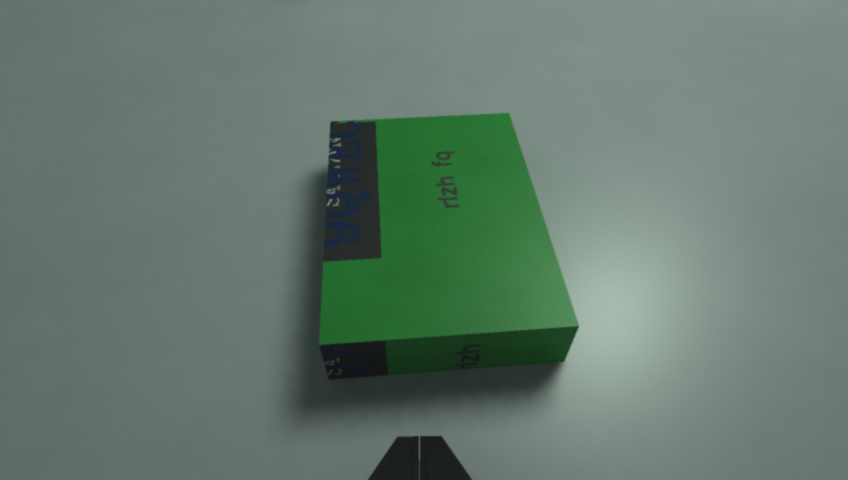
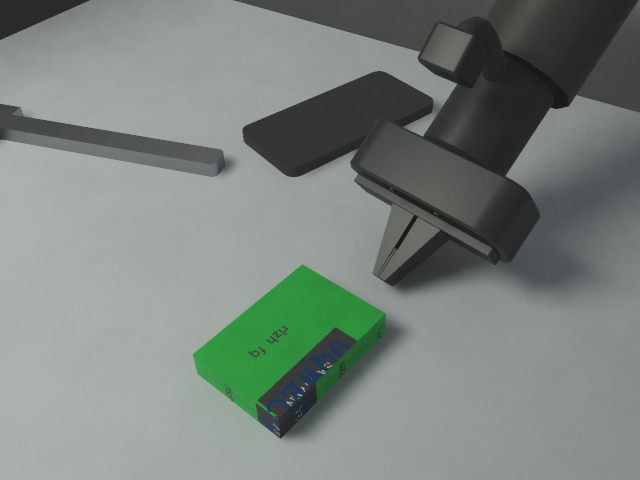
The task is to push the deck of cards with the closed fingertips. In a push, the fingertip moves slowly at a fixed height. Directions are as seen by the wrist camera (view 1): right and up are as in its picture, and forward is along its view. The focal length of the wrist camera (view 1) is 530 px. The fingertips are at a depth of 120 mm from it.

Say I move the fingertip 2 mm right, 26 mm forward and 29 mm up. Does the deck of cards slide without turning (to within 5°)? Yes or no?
Yes
